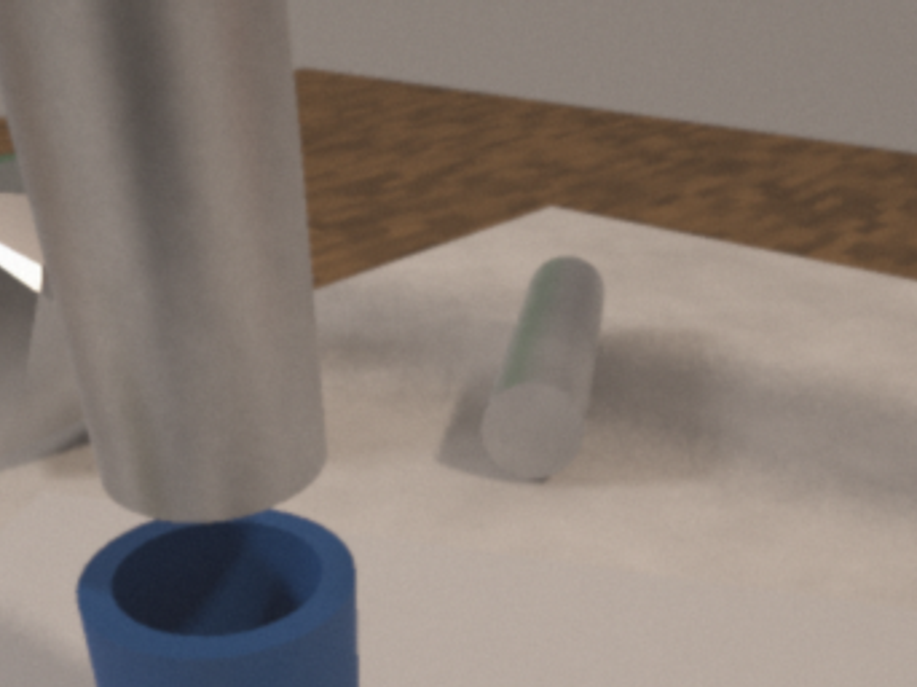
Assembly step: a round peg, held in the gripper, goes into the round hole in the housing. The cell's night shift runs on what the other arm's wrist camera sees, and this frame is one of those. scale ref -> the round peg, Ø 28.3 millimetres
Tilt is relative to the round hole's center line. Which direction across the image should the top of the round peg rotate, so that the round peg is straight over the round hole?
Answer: Right
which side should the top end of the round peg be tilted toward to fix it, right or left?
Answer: right
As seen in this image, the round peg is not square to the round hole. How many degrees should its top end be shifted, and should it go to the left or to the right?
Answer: 3 degrees, to the right
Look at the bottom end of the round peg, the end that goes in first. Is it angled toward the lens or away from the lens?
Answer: away
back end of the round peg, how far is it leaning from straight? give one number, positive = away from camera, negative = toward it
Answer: -3°
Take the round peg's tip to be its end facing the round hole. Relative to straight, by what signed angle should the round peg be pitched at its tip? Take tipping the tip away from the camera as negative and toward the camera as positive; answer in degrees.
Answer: +3°
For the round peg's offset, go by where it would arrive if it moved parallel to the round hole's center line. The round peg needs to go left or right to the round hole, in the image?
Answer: Left
